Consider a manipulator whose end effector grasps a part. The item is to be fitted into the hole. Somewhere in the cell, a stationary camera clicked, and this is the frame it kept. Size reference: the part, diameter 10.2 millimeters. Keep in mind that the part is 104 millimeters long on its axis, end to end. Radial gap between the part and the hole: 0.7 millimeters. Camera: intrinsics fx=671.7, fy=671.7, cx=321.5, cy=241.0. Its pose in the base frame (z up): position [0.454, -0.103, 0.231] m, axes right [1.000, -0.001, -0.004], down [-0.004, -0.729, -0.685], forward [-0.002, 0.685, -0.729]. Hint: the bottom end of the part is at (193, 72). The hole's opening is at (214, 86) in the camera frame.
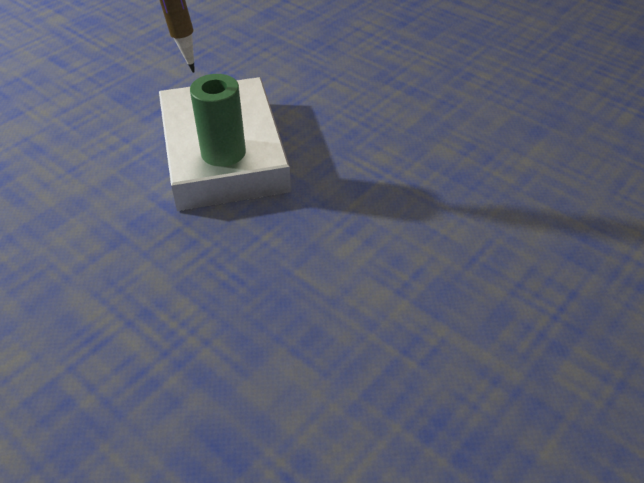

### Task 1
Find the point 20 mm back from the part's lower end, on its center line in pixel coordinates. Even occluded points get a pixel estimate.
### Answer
(181, 31)
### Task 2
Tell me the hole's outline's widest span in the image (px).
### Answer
26
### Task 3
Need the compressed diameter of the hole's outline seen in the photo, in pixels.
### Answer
14
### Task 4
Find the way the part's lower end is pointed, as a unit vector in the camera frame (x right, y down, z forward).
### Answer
[0.12, 0.69, 0.71]
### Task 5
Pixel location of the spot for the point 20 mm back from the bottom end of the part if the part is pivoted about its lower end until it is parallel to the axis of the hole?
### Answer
(186, 31)
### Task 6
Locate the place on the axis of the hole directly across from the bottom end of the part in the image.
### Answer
(212, 73)
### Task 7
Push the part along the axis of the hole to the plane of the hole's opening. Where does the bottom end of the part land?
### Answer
(195, 84)
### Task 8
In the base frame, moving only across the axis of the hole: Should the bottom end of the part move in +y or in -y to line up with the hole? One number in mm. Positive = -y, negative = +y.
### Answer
1.5
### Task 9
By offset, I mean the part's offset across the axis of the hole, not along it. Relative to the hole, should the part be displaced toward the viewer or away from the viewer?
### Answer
Toward the viewer
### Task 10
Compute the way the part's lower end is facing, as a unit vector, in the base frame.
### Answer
[0.12, -0.02, -0.99]
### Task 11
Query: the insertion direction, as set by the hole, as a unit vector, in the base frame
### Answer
[0.00, 0.00, -1.00]
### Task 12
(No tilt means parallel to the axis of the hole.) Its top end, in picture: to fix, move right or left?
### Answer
right
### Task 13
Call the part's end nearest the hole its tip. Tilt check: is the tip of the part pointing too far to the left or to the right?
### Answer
right
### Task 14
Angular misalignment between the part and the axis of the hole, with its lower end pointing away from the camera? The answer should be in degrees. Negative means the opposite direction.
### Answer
-2
